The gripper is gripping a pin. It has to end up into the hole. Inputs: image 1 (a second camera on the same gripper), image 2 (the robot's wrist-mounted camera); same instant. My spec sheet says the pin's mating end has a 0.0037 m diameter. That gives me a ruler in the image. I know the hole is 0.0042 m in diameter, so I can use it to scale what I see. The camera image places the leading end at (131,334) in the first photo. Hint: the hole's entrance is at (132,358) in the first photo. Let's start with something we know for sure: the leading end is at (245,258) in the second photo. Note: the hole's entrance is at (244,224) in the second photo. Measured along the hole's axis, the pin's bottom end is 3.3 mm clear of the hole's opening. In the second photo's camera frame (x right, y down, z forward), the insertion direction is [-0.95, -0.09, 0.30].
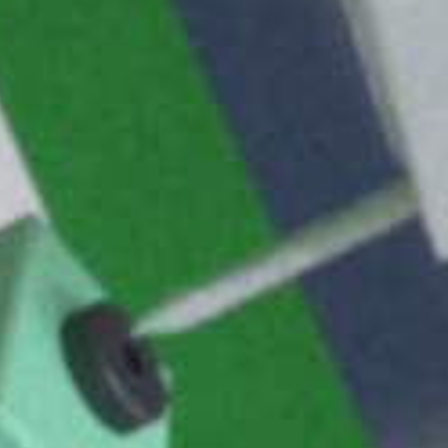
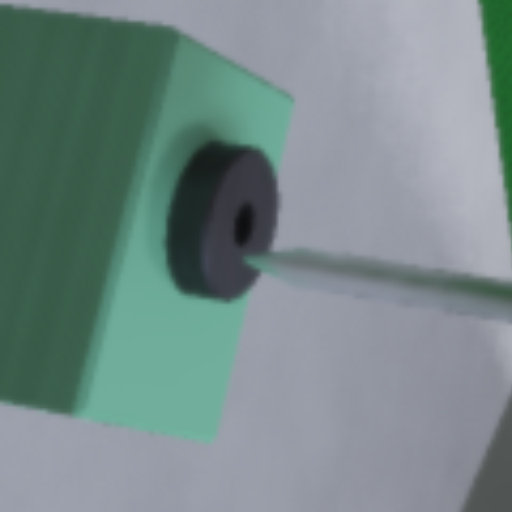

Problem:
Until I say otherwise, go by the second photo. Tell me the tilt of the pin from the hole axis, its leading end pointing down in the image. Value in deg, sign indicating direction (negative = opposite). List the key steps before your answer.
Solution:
Leading end at (245,258)
20 mm back along its center line: (445,291)
If it were straight, that would be at (445,291)
The difference has a component of 0.0 px down in the image
At about 11.43 px/mm, that's 0.0 / 11.43 = 0.0 mm
Its rear end leans asin(0.0 / 20) = 0° that way
Answer: 0
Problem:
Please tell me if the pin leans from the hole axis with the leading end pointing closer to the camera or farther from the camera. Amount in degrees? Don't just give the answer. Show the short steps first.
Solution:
Leading end at (245,258)
20 mm back along its center line: (445,291)
If it were straight, that would be at (445,291)
The difference has a component of 0.0 px closer to the camera
At about 4.04 px/mm, that's 0.0 / 4.04 = 0.0 mm
Its rear end leans asin(0.0 / 20) = 0° that way
Answer: 0°
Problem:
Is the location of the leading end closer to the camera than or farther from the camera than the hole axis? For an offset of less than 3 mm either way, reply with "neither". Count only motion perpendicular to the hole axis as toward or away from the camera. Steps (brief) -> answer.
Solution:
The second photo: leading end at (245,258), hole at (244,224)
The first photo: leading end at (131,334), hole at (132,358)
Let g be the gap along the axis, d the offset away from the second photo's camera, and s the offset downward in the second photo
s ≈ 3.1 mm
In the second photo it looks 0.6 mm out along the axis: 0.9 g + 0.44 d = 0.6
In the first photo it looks -2.3 mm across the axis (down is positive): 0.8 d + 0.6 s = -2.3
Solving: g = 3.2 mm, d = -5.2 mm
Answer: closer
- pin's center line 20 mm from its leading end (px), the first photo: (301,250)
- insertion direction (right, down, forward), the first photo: [-0.89, 0.42, 0.17]
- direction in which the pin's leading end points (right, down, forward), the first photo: [-0.89, 0.42, 0.17]
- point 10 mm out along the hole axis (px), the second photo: (339,239)
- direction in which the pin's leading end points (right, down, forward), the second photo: [-0.95, -0.09, 0.30]
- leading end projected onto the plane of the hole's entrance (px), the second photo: (212,253)
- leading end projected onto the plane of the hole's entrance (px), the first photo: (104,347)
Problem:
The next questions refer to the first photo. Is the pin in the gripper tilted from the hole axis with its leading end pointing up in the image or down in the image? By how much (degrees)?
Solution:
0°
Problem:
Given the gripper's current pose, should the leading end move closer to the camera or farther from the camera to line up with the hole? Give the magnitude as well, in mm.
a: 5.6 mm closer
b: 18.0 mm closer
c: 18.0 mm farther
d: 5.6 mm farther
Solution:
d
